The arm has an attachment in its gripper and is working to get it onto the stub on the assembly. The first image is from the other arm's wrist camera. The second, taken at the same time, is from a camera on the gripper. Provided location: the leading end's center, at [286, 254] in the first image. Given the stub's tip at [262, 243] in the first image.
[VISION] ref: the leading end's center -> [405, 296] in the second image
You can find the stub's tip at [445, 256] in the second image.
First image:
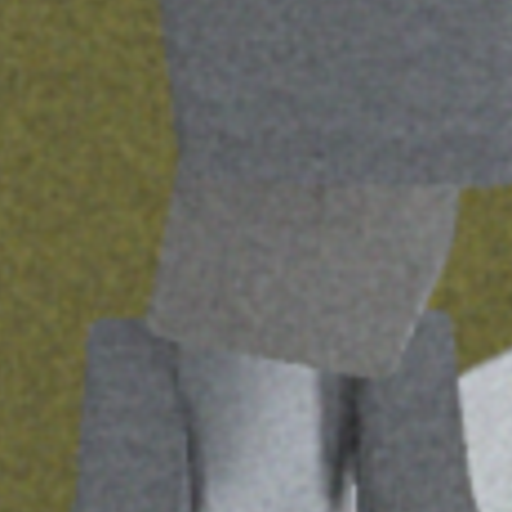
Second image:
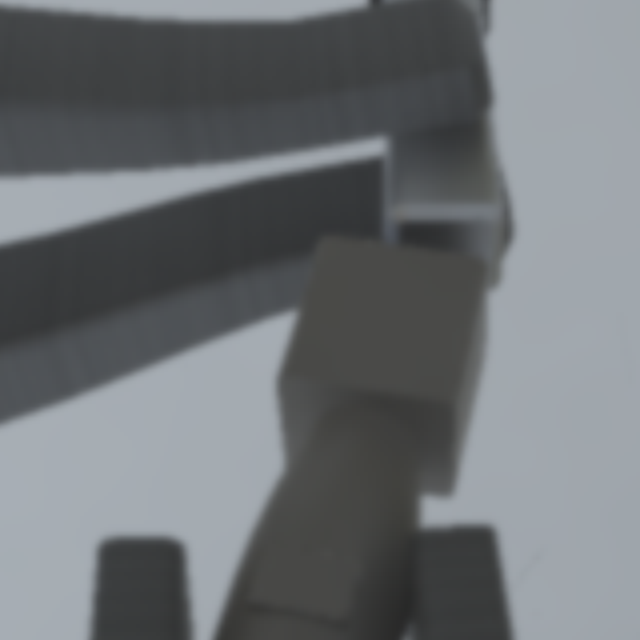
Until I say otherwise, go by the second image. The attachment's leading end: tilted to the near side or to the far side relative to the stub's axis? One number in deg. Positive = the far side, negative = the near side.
-11
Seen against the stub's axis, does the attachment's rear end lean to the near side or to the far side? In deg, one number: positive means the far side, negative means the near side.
+11
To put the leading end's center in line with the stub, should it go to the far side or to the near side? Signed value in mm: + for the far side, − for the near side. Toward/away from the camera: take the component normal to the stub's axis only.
-1.9
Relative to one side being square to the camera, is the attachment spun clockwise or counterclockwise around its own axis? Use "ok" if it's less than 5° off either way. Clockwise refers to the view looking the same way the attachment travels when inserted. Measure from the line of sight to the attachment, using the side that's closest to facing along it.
counterclockwise
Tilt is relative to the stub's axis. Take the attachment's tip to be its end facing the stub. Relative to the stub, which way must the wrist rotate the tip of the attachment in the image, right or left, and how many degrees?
Left, 13 degrees
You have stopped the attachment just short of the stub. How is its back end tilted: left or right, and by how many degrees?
Left, 13°
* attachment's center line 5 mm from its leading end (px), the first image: [298, 214]
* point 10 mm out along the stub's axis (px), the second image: [449, 328]
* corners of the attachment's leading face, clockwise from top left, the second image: [320, 231], [490, 255], [487, 357], [327, 333]
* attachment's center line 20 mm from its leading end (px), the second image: [355, 479]
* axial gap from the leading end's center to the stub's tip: 3.1 mm
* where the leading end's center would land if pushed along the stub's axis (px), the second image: [405, 274]
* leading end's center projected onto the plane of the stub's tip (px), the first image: [287, 287]
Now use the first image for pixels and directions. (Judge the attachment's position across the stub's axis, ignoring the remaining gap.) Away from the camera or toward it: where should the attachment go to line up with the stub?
Away from it
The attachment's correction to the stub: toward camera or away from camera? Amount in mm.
Away from camera, 3.9 mm.
